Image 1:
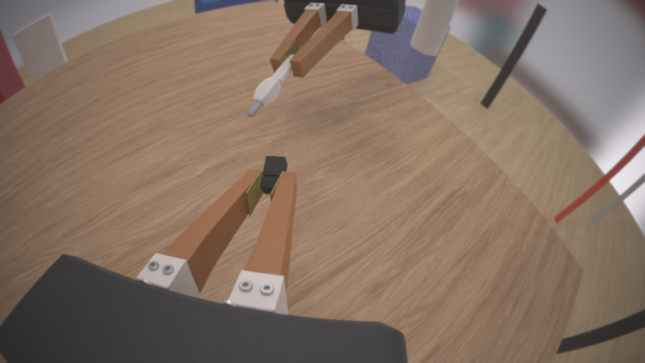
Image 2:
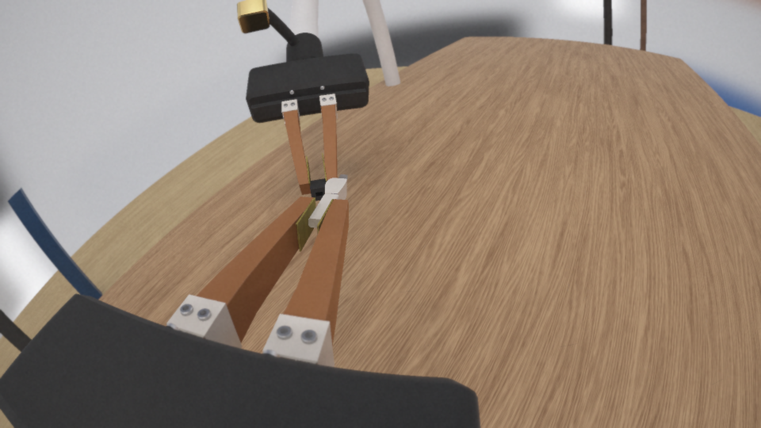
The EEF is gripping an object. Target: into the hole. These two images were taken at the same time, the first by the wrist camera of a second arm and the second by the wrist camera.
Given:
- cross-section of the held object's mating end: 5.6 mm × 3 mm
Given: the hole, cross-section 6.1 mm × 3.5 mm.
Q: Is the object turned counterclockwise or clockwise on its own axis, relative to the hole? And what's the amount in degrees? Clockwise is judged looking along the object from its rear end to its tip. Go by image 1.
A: Can't tell exactly from this view: probably between 23° clockwise and 15° counterclockwise. A closer look or another angle would help.
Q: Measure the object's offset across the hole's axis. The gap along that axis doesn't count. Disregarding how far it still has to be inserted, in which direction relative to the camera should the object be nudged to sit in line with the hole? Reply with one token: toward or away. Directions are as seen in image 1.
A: away
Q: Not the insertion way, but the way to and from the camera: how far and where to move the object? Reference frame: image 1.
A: 11 mm farther from the camera
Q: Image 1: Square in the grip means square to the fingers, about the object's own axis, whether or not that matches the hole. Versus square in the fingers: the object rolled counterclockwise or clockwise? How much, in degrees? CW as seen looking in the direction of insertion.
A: Unclear from this view: probably between 18° clockwise and 20° counterclockwise. I'd look again from closer, or from another side.
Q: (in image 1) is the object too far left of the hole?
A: yes
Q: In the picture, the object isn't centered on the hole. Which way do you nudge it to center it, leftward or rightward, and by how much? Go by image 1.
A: Rightward, 28 mm
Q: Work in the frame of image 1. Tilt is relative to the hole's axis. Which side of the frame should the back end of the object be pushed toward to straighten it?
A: Left
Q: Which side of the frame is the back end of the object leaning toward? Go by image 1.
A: Right
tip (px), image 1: (249, 115)
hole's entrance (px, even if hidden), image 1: (277, 159)
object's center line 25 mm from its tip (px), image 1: (266, 93)
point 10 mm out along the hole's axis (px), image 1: (279, 148)
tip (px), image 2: (344, 175)
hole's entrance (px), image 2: (319, 194)
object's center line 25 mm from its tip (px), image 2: (337, 188)
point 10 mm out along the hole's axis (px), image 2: (319, 198)
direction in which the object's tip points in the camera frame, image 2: [0.11, -0.46, 0.88]
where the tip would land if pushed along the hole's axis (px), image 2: (341, 167)
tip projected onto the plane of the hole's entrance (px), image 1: (241, 144)
